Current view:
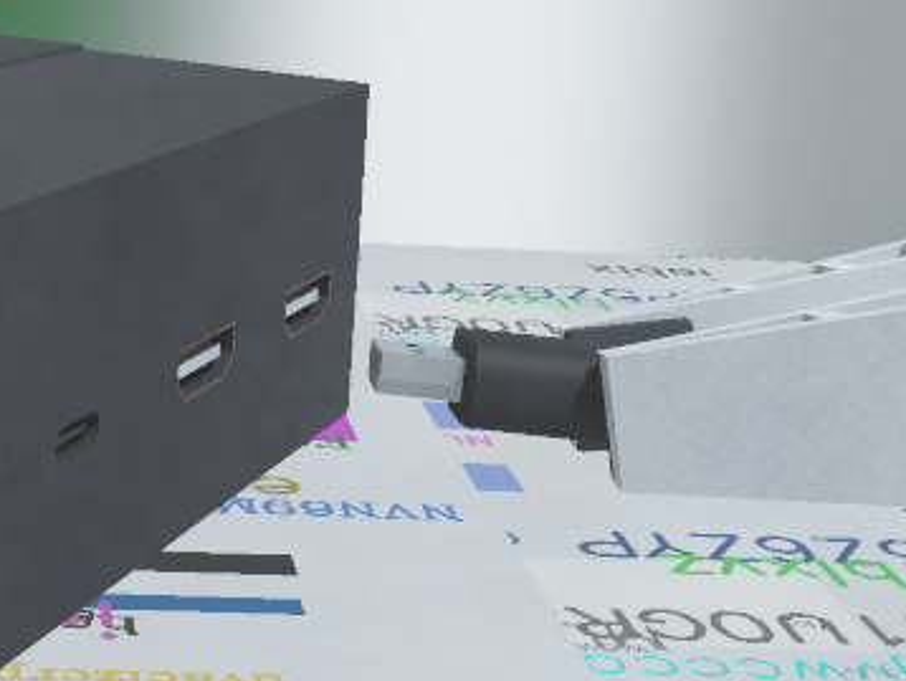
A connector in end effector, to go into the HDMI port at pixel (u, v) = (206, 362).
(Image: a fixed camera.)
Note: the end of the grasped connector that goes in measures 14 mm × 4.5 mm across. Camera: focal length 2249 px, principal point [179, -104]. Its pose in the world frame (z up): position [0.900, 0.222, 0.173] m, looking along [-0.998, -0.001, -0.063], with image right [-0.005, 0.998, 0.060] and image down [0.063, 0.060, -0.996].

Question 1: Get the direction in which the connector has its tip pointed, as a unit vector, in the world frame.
[-0.03, -1.00, 0.04]
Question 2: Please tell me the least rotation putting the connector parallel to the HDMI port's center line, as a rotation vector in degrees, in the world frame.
[2, -1, -22]
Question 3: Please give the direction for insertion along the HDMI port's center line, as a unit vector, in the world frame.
[-0.40, -0.92, 0.00]
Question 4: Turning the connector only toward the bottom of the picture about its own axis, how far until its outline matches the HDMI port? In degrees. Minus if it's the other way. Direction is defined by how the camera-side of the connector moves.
10
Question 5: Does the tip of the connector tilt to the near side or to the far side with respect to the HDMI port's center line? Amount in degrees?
21° to the near side
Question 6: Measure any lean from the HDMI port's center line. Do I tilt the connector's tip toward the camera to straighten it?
No.
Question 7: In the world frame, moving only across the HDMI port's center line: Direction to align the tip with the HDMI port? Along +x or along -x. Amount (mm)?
13 mm +x
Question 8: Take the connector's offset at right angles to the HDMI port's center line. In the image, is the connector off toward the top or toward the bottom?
Top
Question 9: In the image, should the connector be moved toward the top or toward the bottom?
Bottom
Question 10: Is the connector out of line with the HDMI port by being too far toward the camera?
No
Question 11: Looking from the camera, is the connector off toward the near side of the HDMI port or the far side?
Far side
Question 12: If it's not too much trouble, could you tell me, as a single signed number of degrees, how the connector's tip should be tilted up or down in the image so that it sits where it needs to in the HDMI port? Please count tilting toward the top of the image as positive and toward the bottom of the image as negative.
+3°
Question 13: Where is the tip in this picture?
[373, 365]
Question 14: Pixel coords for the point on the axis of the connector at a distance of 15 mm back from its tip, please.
[515, 381]
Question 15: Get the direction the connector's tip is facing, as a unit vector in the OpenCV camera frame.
[-0.99, -0.11, 0.03]
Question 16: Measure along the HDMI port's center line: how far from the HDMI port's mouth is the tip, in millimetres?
13 mm
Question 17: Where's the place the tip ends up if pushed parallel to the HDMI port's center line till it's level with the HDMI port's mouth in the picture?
[256, 345]
